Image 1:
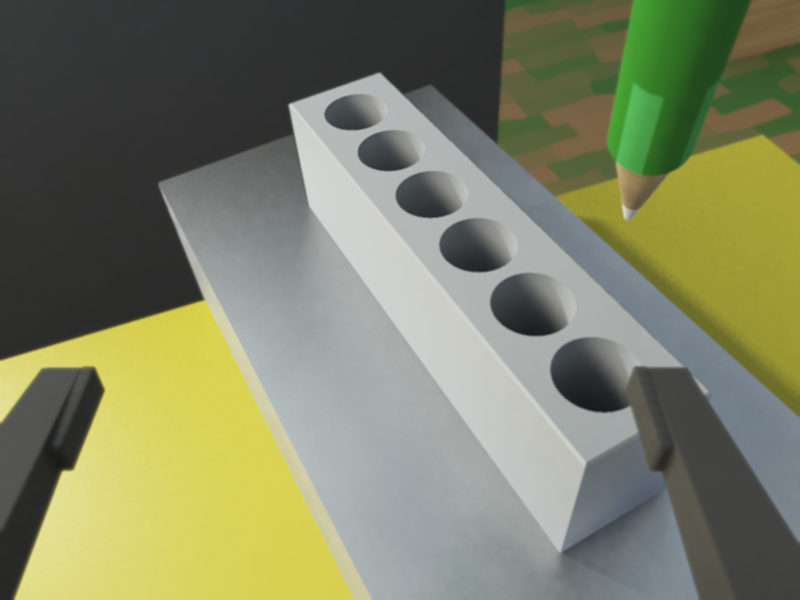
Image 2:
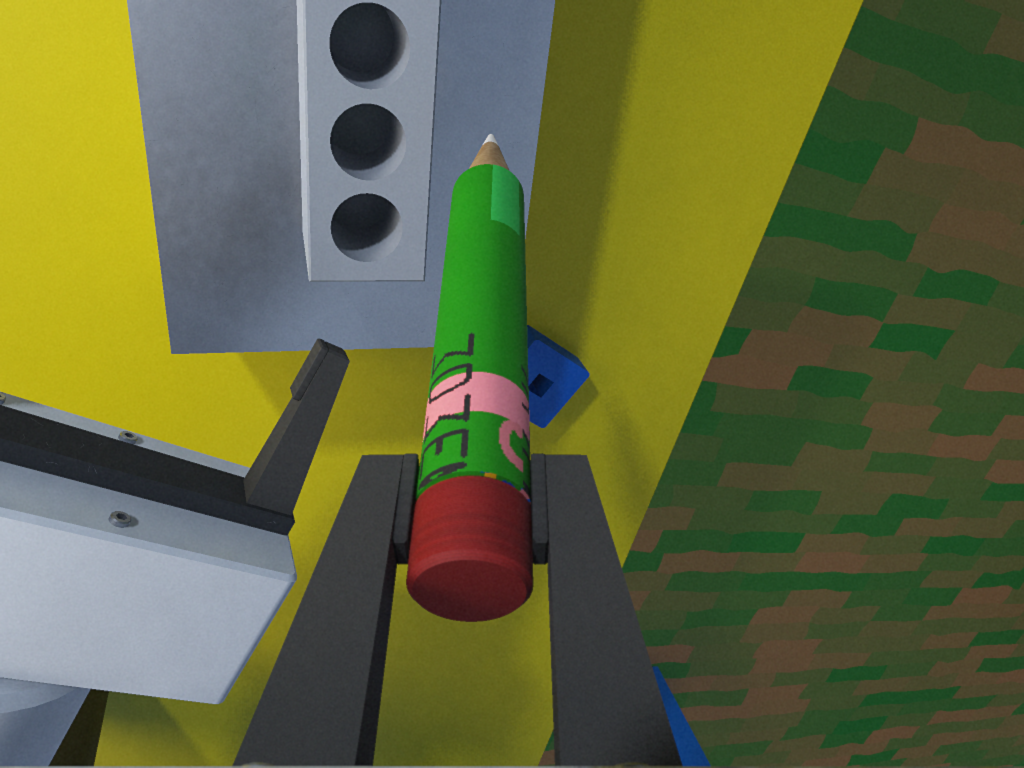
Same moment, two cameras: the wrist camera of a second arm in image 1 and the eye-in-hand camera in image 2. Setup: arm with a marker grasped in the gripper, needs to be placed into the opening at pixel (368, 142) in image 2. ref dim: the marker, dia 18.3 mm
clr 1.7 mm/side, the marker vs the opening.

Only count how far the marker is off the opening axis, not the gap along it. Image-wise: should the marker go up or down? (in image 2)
Down

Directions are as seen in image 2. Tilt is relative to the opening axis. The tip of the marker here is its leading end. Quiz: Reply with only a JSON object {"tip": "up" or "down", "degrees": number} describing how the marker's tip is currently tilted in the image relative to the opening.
{"tip": "up", "degrees": 12}

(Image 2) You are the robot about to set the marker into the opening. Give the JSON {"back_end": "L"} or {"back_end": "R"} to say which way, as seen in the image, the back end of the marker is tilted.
{"back_end": "L"}

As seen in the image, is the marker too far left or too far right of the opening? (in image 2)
Too far right
